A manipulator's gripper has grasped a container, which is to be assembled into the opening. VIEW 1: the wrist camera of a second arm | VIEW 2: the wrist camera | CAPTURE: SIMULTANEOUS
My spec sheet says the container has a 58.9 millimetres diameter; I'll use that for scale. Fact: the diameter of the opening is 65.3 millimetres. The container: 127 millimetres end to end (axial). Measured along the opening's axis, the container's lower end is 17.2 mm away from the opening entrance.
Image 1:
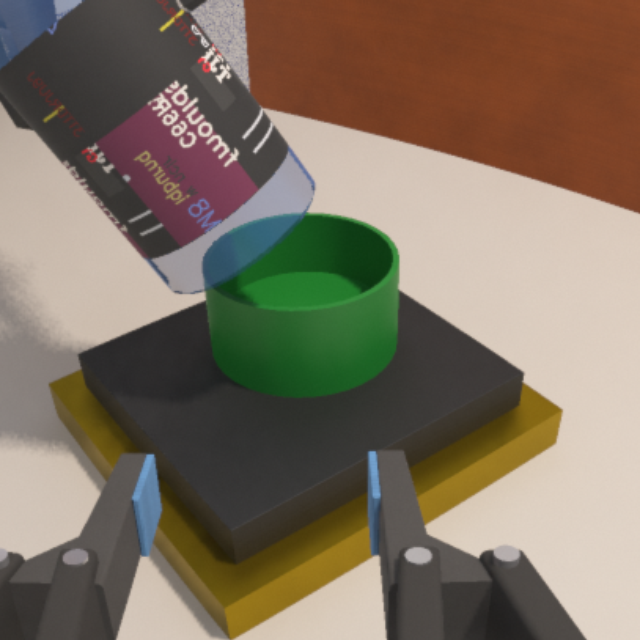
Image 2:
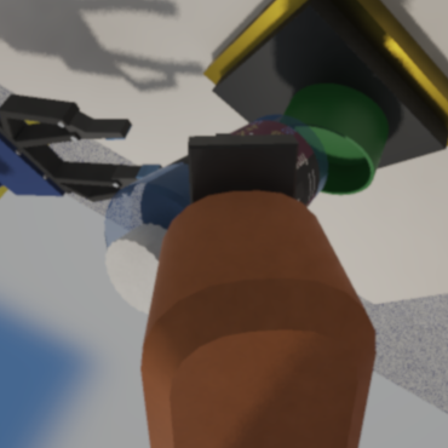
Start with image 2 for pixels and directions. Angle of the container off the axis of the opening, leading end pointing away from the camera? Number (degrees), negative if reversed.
+30

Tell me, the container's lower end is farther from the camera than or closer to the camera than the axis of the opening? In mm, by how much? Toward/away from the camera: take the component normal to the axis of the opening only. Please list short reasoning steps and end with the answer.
Image 2: leading end at (281, 161), opening at (319, 162)
Image 1: leading end at (243, 236), opening at (300, 256)
Let g be the gap along the axis, d the offset away from image 2's camera, and s the offset to the right in image 2
s ≈ -21.5 mm
In image 2 it looks 8.1 mm out along the axis: 0.82 g + 0.57 d + 0.03 s = 8.1
In image 1 it looks -18.2 mm across the axis (right is positive): 0.89 d + 0.46 s = -18.2
Solving: g = 17.2 mm, d = -9.3 mm
Answer: closer, 9.3 mm

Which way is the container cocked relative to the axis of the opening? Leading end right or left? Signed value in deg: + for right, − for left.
+11

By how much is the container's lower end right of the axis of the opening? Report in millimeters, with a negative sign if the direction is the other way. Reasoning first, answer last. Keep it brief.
Leading end at (281, 161), opening at (319, 162)
Gap along the axis ≈ 17.2 mm
Pushed straight in, it lands at (291, 140)
Its miss has a component of 34.0 px left
Scale that way ≈ 1.59 px/mm
Offset = 34.0 / 1.59 = 21.4 mm
Answer: -21.4
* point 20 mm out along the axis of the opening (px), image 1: (298, 206)
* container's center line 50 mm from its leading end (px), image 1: (149, 118)
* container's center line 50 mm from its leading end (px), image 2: (242, 192)
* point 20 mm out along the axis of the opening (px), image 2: (308, 186)
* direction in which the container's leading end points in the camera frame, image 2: [0.47, -0.33, 0.82]
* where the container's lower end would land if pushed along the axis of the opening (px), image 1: (247, 281)

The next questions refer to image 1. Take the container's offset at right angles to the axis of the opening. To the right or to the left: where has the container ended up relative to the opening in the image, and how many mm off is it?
To the left, 18.7 mm

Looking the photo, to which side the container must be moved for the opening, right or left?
Right
